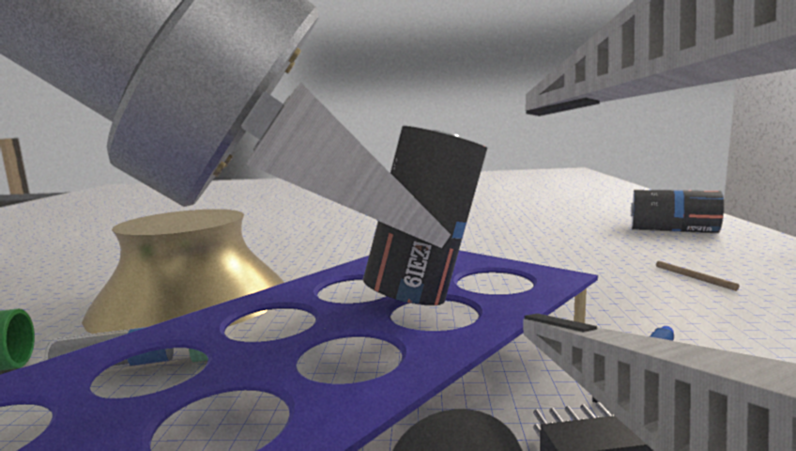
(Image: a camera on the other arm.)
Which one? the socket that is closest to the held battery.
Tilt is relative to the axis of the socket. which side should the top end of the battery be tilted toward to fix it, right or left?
left

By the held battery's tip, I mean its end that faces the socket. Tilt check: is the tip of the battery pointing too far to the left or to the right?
left

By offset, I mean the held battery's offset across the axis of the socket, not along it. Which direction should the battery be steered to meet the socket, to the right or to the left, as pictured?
It should be steered to the right.

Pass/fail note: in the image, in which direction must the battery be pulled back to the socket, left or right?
Right

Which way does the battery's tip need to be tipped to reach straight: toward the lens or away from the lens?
Away from the lens, by 6°.

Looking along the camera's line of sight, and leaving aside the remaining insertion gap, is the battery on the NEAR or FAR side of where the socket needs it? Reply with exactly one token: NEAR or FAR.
FAR

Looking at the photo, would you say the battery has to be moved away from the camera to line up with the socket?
No

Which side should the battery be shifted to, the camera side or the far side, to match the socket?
The camera side, 4.8 mm.
